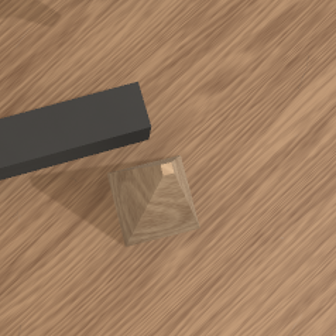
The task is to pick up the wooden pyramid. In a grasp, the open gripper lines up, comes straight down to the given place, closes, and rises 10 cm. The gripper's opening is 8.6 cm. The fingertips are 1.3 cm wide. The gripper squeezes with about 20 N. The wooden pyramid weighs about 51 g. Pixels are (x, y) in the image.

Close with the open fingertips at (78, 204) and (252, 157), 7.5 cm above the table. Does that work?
Yes.
